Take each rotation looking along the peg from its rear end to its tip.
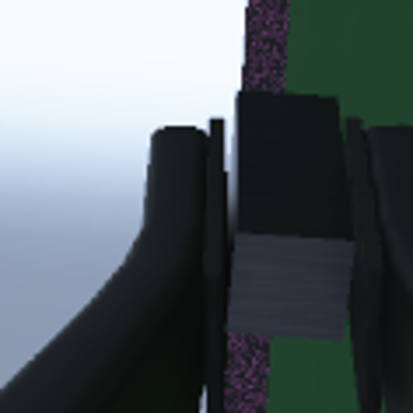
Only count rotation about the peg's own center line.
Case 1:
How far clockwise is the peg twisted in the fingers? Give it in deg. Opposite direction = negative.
5.3
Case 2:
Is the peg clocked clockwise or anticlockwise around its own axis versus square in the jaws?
Clockwise
